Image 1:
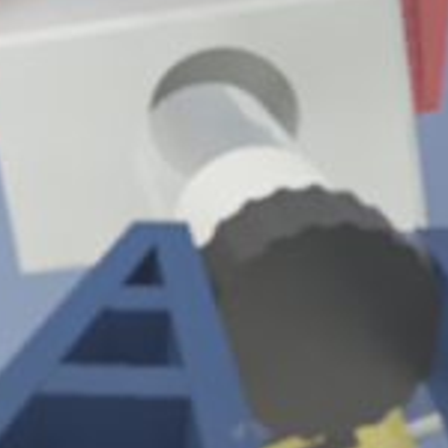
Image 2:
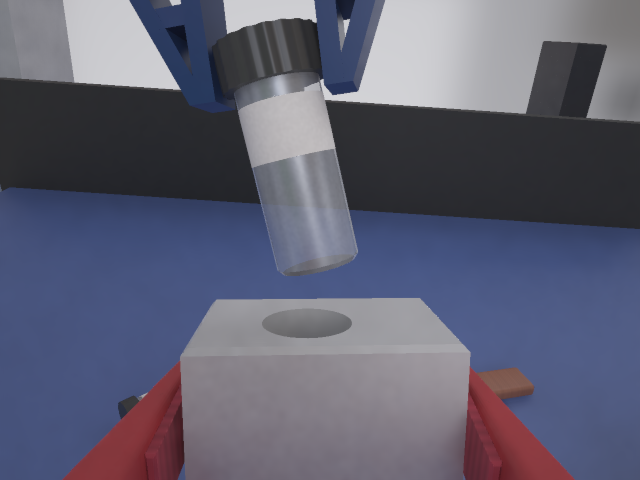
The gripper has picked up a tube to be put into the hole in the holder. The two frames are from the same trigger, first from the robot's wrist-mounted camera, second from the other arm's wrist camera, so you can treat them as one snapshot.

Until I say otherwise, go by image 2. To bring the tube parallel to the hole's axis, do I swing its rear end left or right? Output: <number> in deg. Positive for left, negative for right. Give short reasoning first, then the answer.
Tip at [318, 264]
30 mm back along its center line: [282, 109]
If it were straight, that would be at [319, 105]
The difference has a component of 37.0 px left
At about 5.4 px/mm, that's 37.0 / 5.4 = 6.9 mm
Its rear end leans asin(6.9 / 30) = 13° that way, so its tip points right
Answer: -13
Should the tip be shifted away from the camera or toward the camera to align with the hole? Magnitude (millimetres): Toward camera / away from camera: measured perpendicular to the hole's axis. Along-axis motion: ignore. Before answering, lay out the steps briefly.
Image 2: tip at [318, 264], hole at [307, 322]
Image 1: tip at [203, 149], hole at [223, 118]
Let g be the gap along the axis, d the offset away from image 2's camera, and s the offset to the right in image 2
s ≈ 2.3 mm
In image 2 it looks 11.0 mm out along the axis: 0.95 g + 0.32 d = 11.0
In image 1 it looks 3.4 mm out along the axis: 0.35 g + 0.93 d + 0.06 s = 3.4
Solving: g = 11.9 mm, d = -1.0 mm
Answer: Away, 1.0 mm
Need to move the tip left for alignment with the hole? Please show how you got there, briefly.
Tip at [318, 264], hole at [307, 322]
Gap along the axis ≈ 12.0 mm
Pushed straight in, it lands at [318, 323]
Its miss has a component of 11.4 px right
Scale that way ≈ 5.01 px/mm
Offset = 11.4 / 5.01 = 2.3 mm
Answer: Yes
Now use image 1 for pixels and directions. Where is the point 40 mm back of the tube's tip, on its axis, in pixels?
[317, 318]
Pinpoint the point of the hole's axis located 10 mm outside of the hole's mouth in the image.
[224, 149]
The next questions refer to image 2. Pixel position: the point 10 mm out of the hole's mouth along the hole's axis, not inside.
[307, 273]
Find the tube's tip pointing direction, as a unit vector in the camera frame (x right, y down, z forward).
[0.22, 0.96, 0.14]
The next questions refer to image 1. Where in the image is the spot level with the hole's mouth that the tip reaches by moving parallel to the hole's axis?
[203, 111]
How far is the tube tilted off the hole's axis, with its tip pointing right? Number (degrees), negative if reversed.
-13
